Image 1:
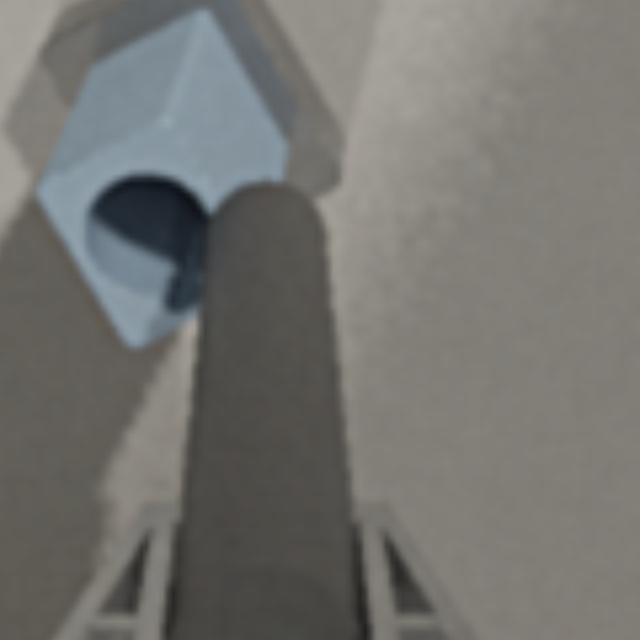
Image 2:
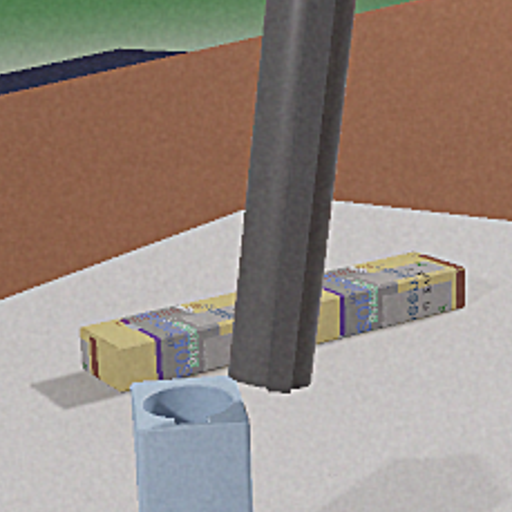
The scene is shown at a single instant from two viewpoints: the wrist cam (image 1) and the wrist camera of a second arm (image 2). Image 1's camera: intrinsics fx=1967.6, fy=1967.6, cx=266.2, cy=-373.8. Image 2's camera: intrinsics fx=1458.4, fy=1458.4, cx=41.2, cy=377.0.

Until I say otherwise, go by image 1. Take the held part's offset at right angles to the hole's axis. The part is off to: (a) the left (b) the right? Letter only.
b

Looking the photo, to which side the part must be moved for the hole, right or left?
Left

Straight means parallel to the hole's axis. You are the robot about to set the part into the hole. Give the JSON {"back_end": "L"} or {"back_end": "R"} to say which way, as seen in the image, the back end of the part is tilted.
{"back_end": "R"}

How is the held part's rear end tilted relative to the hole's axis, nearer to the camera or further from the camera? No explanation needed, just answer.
Nearer

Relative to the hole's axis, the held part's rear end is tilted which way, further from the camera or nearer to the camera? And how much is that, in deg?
10 deg nearer

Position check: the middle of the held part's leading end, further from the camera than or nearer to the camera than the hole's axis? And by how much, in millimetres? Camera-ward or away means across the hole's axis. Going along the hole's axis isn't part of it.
6.2 mm nearer

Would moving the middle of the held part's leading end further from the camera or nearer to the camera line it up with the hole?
Further
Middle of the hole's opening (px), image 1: x=149, y=235
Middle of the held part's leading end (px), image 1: x=266, y=240
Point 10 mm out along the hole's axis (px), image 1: x=137, y=273
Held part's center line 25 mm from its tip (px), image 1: x=266, y=310
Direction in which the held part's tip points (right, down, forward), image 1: [0.00, 0.00, 1.00]
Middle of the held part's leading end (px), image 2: x=269, y=378
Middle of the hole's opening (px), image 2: x=187, y=401
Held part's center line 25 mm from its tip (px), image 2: x=284, y=242
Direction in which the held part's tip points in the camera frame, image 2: [-0.07, 0.96, 0.25]
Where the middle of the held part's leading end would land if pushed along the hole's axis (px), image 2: x=270, y=405
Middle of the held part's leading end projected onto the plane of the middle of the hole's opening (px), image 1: x=270, y=220
